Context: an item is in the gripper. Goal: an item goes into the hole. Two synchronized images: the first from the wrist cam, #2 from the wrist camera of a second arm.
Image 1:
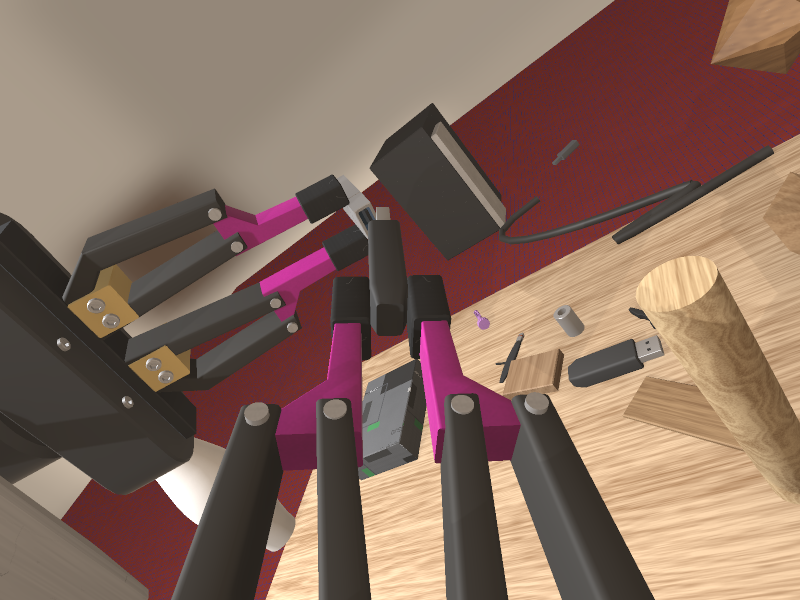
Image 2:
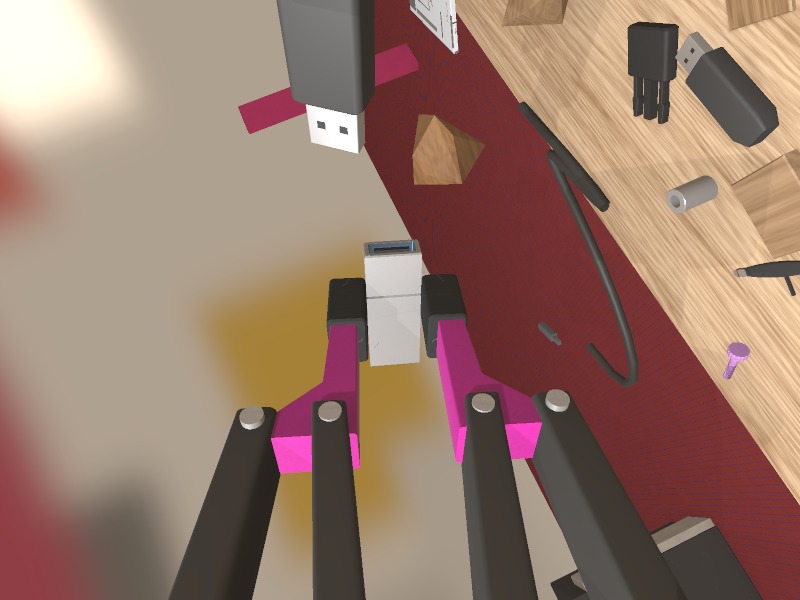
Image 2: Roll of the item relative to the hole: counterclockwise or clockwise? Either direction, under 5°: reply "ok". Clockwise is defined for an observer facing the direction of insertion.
clockwise
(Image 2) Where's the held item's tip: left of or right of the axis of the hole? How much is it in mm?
left, 12.1 mm
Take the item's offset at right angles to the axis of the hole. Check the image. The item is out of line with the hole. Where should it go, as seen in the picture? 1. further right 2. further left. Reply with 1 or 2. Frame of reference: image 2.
1
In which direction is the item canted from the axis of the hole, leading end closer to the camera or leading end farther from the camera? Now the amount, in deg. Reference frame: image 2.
farther, 19°
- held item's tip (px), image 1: (382, 222)
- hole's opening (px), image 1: (370, 222)
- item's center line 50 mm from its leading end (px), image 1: (389, 316)
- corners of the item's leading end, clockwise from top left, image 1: (375, 206), (389, 206), (388, 237), (376, 237)
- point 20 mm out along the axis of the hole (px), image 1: (386, 241)
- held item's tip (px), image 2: (338, 142)
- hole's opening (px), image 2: (391, 247)
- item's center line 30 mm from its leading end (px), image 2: (326, 7)
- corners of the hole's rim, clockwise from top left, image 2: (367, 244), (413, 241), (416, 251), (369, 254)
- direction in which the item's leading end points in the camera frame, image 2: [-0.03, 0.57, 0.82]
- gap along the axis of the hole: 28.7 mm
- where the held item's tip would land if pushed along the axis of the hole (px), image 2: (346, 249)
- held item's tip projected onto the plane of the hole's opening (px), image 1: (358, 196)
